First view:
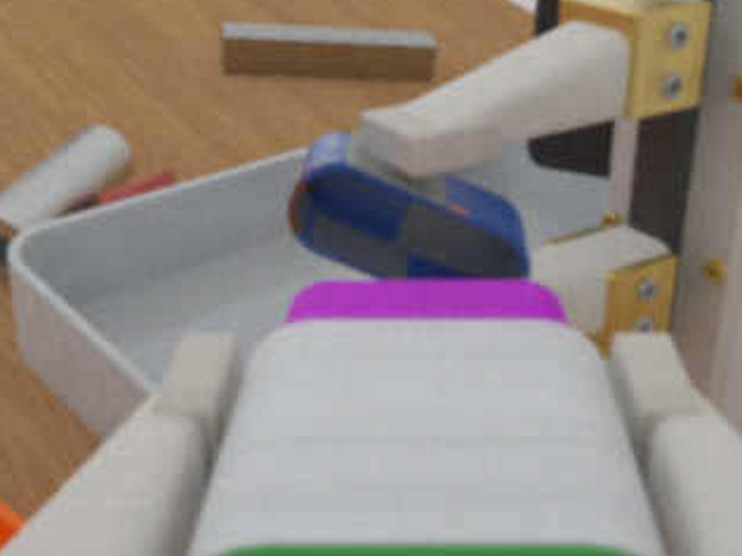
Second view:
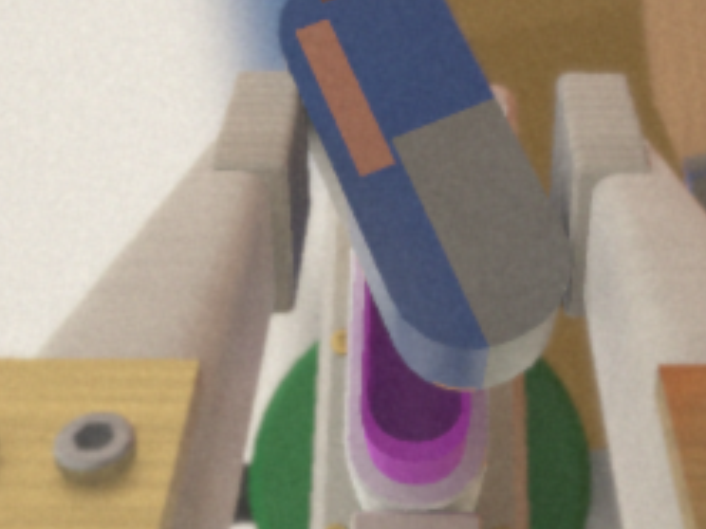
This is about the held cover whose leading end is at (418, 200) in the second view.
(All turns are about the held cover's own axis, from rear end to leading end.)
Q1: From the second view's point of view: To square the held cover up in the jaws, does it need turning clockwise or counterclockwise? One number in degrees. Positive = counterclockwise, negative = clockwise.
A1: -24

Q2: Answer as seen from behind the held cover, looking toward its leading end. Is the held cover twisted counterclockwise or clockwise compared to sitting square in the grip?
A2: counterclockwise

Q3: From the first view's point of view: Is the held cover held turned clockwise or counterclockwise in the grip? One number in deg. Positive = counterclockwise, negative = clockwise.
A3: -24

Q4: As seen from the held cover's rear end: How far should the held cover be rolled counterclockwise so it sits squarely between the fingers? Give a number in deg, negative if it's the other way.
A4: -24
